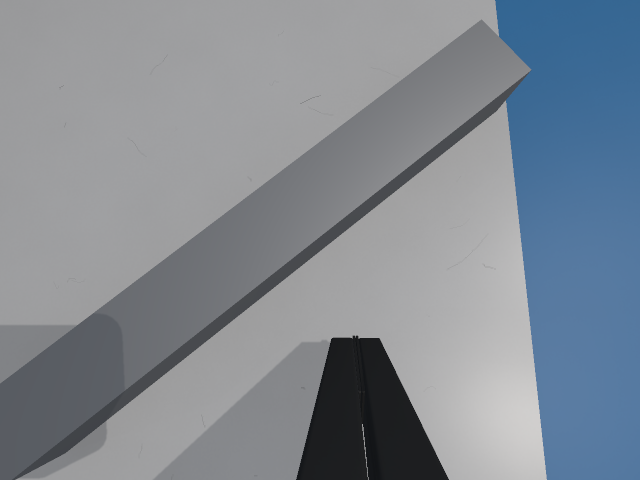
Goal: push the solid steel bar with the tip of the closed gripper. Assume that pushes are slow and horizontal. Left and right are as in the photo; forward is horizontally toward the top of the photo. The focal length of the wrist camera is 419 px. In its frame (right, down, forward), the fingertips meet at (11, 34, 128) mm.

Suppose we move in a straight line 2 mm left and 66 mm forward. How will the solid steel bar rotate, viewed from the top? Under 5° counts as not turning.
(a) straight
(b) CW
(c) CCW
c
